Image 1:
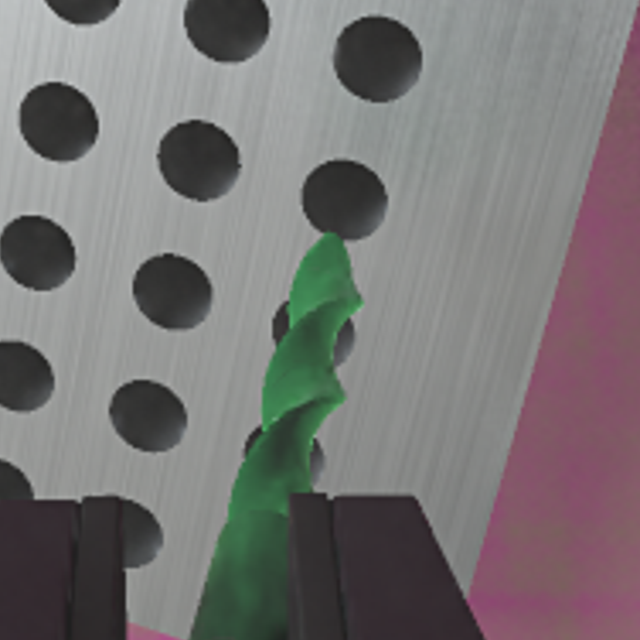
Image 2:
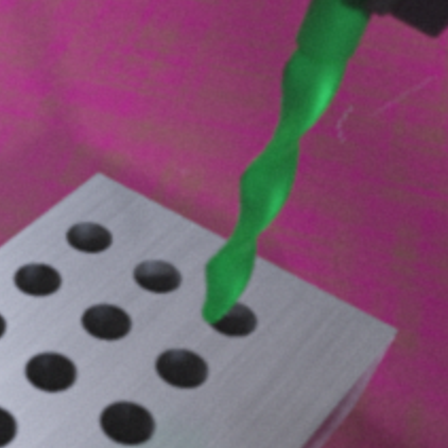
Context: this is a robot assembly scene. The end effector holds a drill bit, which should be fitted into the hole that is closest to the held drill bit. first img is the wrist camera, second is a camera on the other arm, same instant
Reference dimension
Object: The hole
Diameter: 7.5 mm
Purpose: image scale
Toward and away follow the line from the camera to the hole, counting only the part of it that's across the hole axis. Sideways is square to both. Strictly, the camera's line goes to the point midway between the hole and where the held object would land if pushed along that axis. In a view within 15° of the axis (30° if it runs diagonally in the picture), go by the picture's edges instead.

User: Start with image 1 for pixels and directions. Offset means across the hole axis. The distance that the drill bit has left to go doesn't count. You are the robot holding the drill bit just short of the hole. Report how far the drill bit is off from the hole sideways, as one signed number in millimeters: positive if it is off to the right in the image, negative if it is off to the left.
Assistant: +1.2 mm
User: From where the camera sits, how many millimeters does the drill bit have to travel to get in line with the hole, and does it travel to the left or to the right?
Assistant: 1.2 mm, to the left
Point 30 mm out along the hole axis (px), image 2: [234, 202]
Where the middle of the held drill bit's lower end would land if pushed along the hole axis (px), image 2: [191, 371]
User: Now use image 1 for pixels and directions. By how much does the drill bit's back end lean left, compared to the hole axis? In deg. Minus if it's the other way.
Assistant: -3.4
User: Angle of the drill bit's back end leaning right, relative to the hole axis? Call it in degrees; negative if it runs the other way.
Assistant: +3.4
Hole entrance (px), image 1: [344, 200]
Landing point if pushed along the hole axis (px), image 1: [359, 201]
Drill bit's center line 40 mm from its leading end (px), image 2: [332, 28]
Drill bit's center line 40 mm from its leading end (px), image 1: [261, 571]
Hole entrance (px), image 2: [182, 368]
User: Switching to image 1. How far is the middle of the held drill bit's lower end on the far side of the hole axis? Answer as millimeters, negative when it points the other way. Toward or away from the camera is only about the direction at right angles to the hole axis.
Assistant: -0.5
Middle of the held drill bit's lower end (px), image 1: [335, 264]
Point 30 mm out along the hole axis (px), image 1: [275, 365]
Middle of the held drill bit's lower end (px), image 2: [212, 308]
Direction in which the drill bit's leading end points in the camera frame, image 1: [0.20, -0.30, 0.93]
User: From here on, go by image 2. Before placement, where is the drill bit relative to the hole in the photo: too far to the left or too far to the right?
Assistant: It's too far to the right.
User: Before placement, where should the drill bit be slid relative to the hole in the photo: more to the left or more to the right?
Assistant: It should be slid more to the left.
